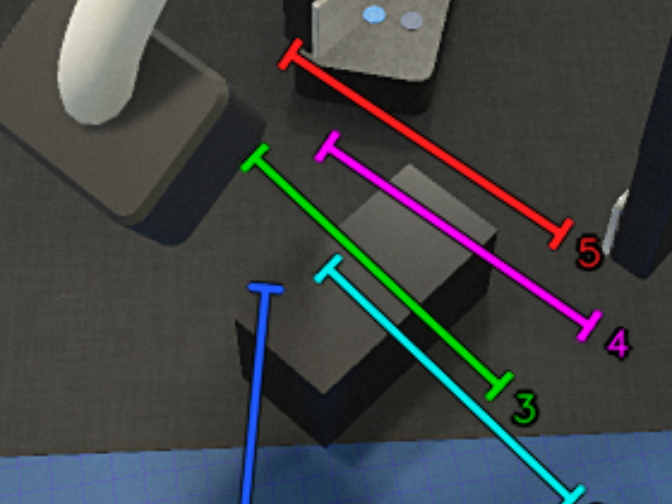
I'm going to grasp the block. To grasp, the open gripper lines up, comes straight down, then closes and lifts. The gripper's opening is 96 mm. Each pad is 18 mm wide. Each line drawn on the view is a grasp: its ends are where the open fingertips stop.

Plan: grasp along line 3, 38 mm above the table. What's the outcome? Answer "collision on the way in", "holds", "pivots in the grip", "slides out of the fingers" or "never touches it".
never touches it
